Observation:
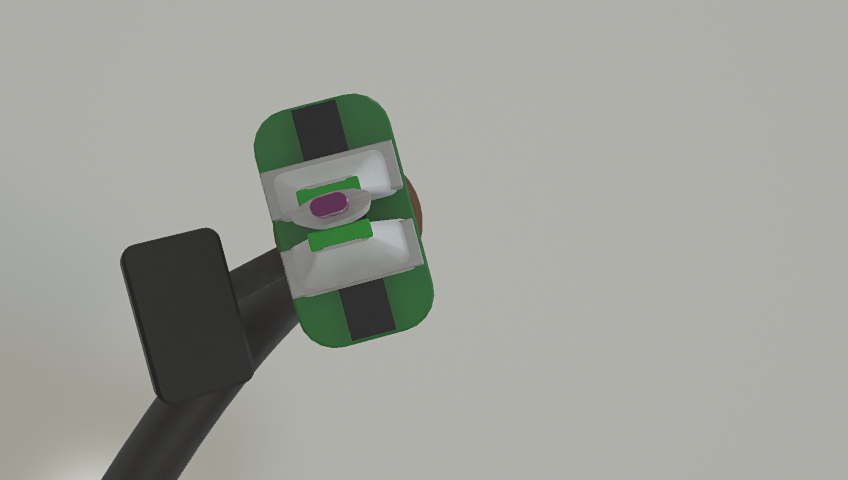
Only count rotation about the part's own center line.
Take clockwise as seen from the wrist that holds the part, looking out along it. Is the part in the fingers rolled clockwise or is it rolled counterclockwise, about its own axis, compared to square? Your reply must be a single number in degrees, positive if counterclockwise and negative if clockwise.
-3
